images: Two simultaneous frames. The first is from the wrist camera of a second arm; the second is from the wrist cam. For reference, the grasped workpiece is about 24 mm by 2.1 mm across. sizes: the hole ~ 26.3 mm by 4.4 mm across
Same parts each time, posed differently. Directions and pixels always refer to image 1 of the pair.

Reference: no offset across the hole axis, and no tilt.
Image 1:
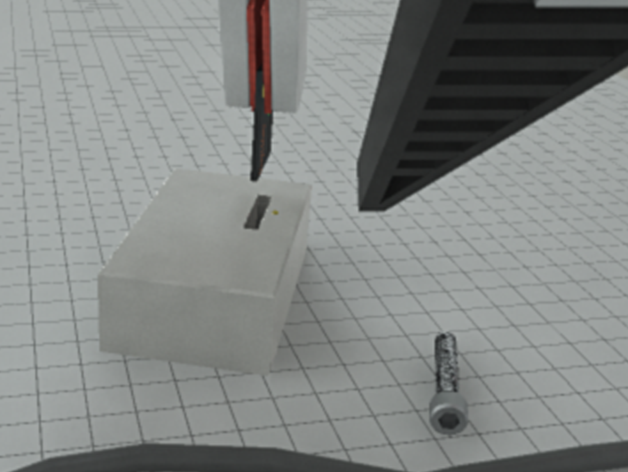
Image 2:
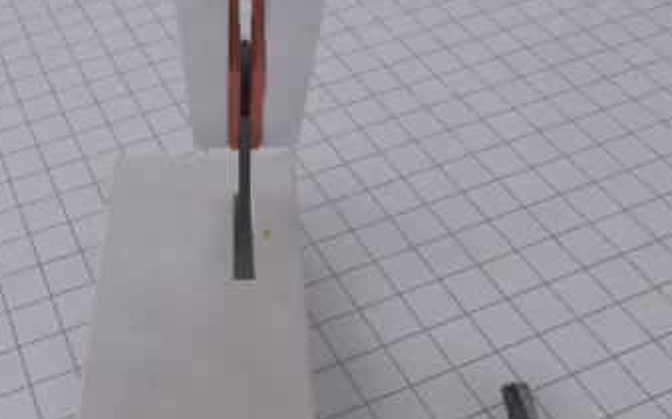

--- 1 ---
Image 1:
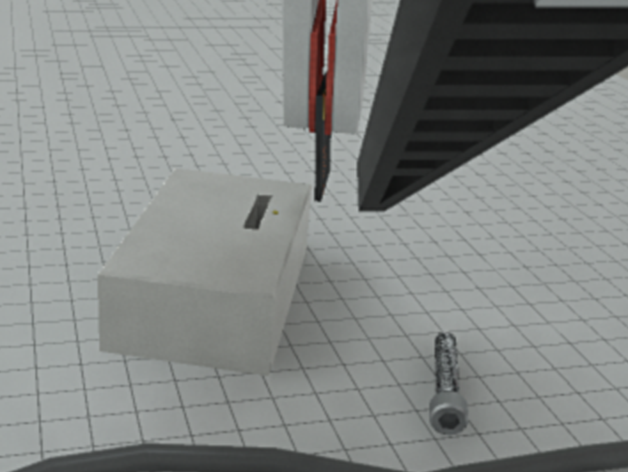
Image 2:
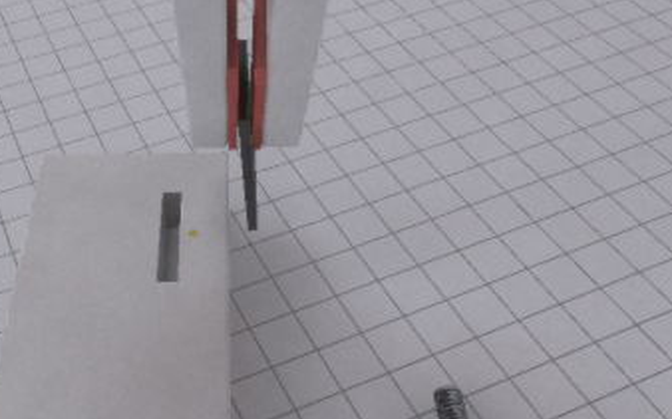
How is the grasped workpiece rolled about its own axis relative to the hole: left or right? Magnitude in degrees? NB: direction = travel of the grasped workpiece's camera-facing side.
0°
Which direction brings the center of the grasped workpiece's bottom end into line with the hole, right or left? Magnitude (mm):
left, 18.8 mm
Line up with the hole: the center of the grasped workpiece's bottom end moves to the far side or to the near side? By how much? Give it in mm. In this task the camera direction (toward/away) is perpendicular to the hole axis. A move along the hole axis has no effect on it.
near side, 3.9 mm
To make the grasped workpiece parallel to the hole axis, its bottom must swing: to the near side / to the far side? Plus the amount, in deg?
near side, 1°

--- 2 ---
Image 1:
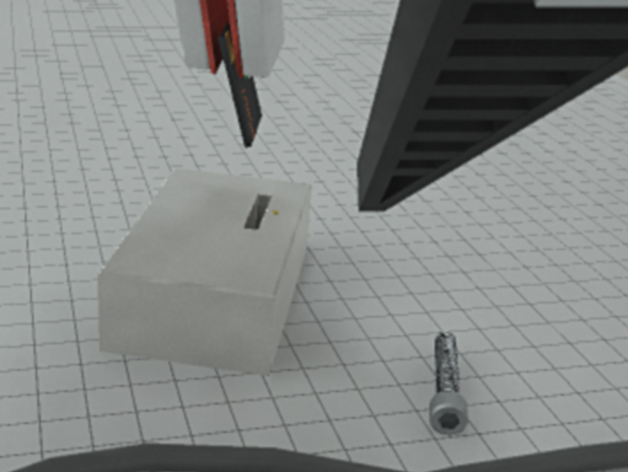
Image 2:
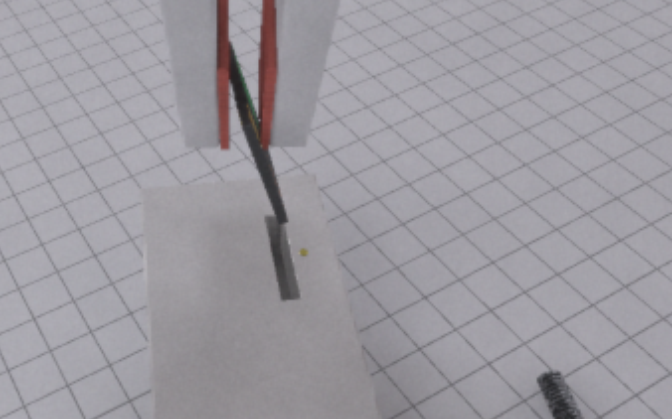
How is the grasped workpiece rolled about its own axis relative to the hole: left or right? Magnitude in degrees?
right, 2°
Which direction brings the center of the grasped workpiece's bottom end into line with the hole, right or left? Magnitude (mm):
right, 2.6 mm
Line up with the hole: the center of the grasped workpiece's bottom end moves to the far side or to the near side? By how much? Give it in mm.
near side, 1.4 mm
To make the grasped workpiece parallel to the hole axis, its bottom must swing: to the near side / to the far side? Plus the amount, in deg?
near side, 2°

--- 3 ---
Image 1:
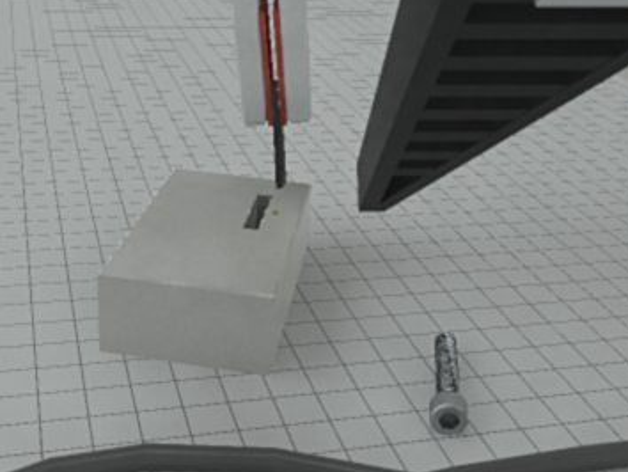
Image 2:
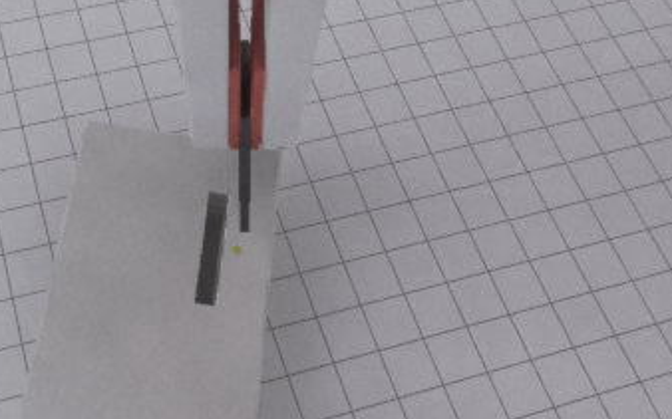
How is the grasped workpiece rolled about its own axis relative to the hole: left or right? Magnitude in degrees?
right, 5°
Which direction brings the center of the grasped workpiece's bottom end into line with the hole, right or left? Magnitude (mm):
left, 6.6 mm
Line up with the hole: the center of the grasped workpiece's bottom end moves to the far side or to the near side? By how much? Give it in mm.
near side, 11.6 mm
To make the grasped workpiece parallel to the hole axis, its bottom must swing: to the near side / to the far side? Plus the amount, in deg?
far side, 18°
